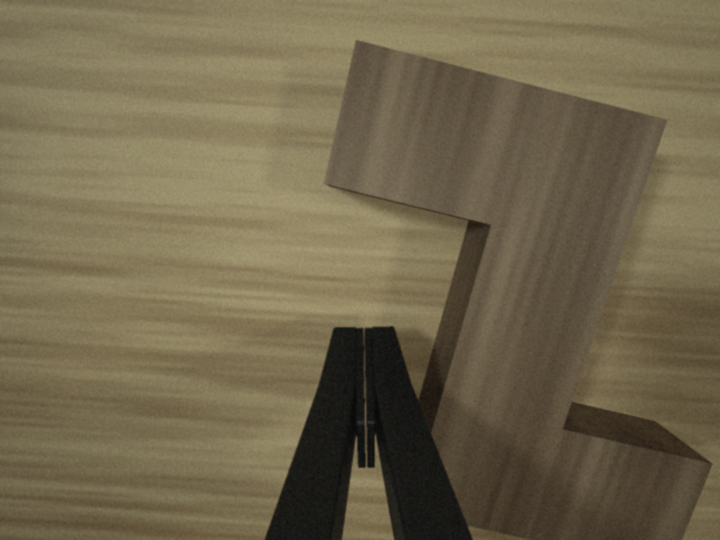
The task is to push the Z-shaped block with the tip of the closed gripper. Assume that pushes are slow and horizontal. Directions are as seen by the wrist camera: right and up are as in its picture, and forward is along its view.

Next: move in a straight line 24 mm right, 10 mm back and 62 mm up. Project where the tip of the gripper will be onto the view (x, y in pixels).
(483, 57)

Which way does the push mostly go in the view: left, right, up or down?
up

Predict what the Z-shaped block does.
It slides, and turns clockwise by about 25° (seen from above).

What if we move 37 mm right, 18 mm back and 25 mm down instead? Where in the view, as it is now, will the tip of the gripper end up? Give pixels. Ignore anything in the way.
(566, 502)
